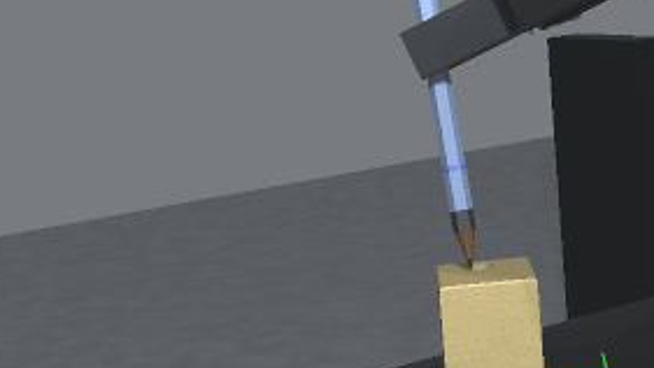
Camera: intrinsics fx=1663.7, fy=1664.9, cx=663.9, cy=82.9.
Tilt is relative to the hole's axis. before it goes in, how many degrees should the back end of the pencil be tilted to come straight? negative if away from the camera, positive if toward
+9.7°
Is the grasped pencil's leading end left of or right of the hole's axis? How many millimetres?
3.5 mm left
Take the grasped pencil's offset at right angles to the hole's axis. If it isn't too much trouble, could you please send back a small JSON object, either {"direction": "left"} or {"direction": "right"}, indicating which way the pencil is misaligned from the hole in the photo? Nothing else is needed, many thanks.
{"direction": "left"}
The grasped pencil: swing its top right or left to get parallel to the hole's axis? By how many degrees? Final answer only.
5.3 degrees right
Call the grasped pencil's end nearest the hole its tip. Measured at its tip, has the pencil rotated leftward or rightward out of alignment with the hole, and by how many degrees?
Rightward, 5.3°
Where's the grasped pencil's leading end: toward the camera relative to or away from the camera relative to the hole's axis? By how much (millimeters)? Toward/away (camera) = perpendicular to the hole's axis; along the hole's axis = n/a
Hard to tell from this view: probably between 15.0 mm toward and 1.0 mm away. A closer look or another angle would help.
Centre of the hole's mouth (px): [480, 266]
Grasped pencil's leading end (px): [471, 268]
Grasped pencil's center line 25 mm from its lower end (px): [459, 200]
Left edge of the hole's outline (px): [467, 267]
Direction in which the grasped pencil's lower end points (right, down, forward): [0.17, 0.98, -0.04]
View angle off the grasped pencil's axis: 87.1 degrees
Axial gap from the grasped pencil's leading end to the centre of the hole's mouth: 1.9 mm
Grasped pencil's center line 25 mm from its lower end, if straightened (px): [466, 200]
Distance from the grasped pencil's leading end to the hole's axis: 9.8 mm
